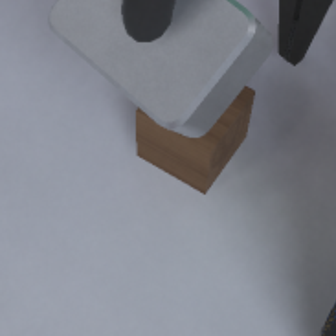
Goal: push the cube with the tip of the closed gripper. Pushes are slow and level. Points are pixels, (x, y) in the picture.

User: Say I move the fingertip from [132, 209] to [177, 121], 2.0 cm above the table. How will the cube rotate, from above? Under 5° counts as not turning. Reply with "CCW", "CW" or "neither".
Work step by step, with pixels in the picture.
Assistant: In the picture, it goes mostly up.
The center of mass is at [193, 124]. Projected to the push's height, it's at [194, 119].
The push's line passes left of the center of mass.
Pushing up, left of the center of mass, turns it clockwise.
Answer: CW
